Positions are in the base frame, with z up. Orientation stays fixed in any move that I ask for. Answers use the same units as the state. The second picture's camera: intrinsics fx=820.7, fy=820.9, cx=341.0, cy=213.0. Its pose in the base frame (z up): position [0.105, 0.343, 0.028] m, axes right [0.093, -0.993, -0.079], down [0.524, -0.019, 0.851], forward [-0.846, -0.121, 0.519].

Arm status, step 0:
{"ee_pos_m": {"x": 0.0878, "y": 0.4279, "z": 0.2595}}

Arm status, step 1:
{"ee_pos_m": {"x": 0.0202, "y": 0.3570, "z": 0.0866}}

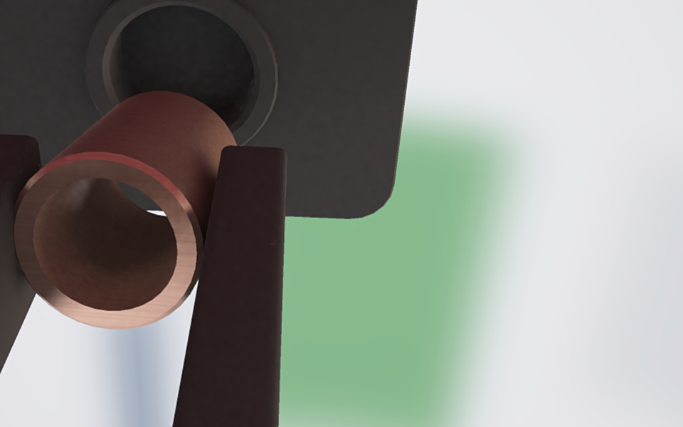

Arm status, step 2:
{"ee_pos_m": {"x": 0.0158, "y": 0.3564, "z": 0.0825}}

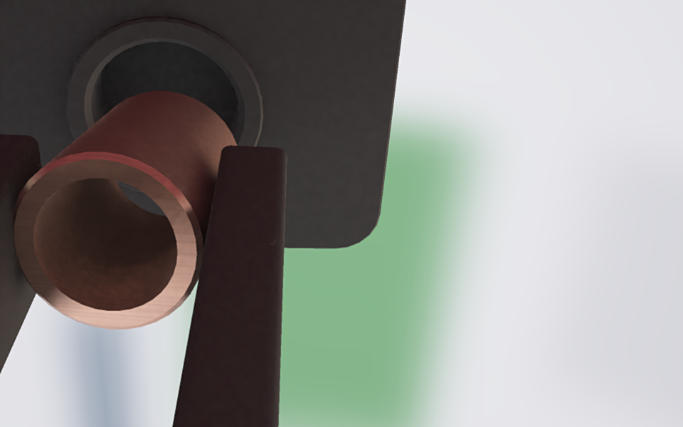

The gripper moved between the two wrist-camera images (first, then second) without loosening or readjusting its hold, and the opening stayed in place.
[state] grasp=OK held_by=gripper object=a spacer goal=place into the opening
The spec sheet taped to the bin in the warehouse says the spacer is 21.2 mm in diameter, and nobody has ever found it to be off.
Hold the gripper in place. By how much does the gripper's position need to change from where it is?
{"x": 0.0000, "y": 0.0000, "z": 0.0000}
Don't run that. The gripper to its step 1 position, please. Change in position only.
{"x": 0.0044, "y": 0.0006, "z": 0.0041}
